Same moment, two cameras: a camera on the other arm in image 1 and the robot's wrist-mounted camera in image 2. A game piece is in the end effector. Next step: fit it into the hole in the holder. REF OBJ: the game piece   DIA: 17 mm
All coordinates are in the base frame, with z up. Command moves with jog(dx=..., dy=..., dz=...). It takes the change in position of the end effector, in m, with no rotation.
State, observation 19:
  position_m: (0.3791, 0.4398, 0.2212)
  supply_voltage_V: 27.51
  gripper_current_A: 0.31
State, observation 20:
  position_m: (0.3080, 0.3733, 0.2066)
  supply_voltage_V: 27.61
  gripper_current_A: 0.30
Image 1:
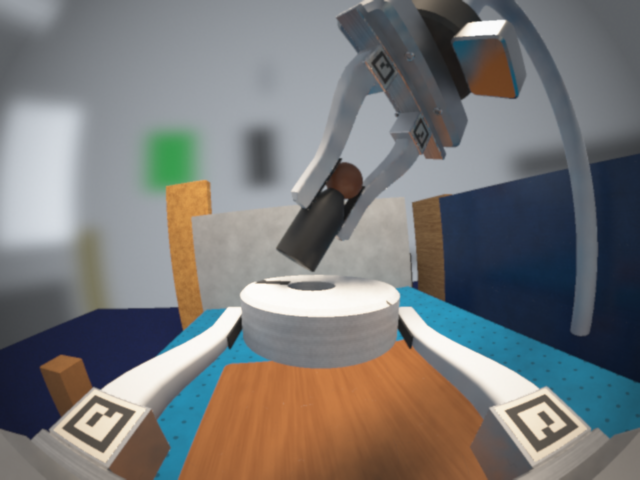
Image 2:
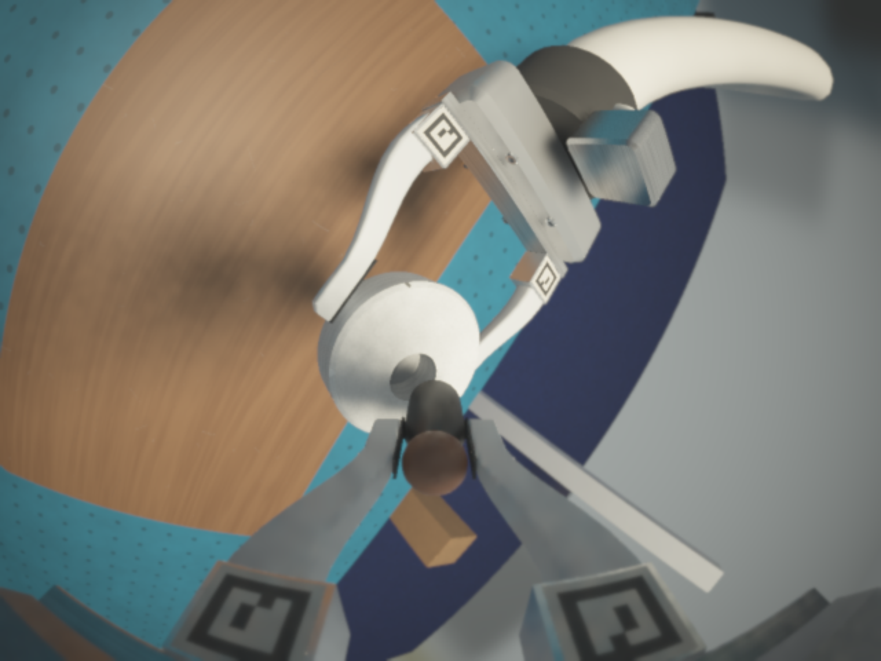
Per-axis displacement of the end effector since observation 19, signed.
(-0.0711, -0.0665, -0.0146)
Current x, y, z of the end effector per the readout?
(0.3080, 0.3733, 0.2066)
